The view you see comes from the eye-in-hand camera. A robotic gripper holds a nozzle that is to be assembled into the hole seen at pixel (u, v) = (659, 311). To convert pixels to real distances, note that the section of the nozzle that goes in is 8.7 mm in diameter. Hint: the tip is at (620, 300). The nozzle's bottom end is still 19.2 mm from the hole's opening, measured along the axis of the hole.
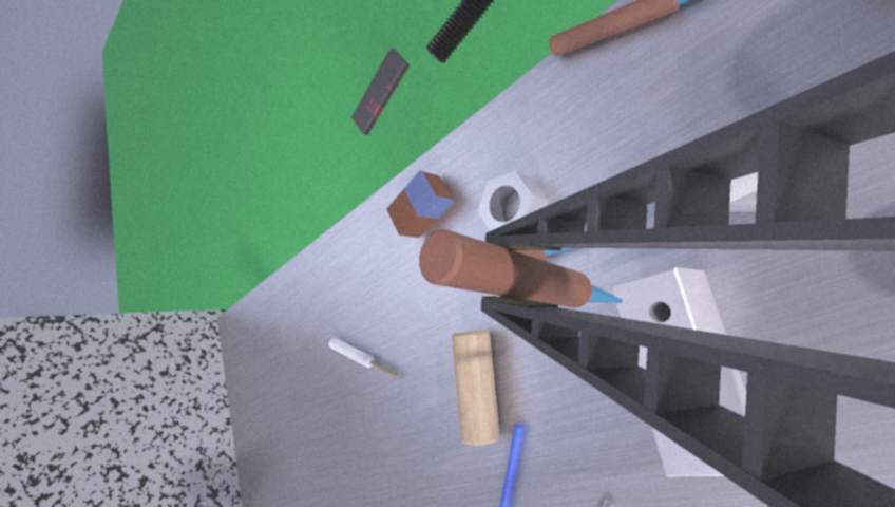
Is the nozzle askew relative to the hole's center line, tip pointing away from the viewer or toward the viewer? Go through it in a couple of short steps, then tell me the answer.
Tip at (620, 300)
50 mm back along its center line: (572, 289)
If it were straight, that would be at (568, 304)
The difference has a component of 5.3 px toward the viewer
At about 2.64 px/mm, that's 5.3 / 2.64 = 2.0 mm
Its back end leans asin(2.0 / 50) = 2° that way, so its tip points away from the viewer
Final answer: away

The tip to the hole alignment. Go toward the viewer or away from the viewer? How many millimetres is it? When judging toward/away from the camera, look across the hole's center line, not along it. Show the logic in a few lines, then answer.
Tip at (620, 300), hole at (659, 311)
Gap along the axis ≈ 19.2 mm
Pushed straight in, it lands at (635, 300)
Its miss has a component of 21.9 px away from the viewer
Scale that way ≈ 2.26 px/mm
Offset = 21.9 / 2.26 = 9.7 mm
Final answer: toward, 9.7 mm

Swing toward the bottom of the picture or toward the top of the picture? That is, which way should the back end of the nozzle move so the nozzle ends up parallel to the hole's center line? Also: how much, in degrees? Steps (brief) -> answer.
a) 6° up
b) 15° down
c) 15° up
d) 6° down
Tip at (620, 300)
50 mm back along its center line: (572, 289)
If it were straight, that would be at (568, 304)
The difference has a component of 14.5 px toward the top of the picture
At about 2.87 px/mm, that's 14.5 / 2.87 = 5.1 mm
Its back end leans asin(5.1 / 50) = 6° that way, so its tip points toward the bottom of the picture
Final answer: d

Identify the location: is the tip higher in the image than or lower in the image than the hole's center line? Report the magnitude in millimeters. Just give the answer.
higher, 6.4 mm

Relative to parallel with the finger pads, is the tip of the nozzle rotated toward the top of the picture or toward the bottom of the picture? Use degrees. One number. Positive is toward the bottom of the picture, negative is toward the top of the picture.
6
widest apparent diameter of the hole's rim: 23 px
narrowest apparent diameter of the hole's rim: 21 px
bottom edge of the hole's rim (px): (661, 322)
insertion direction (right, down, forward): [0.65, 0.06, 0.76]
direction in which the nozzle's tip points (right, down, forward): [0.63, 0.16, 0.76]
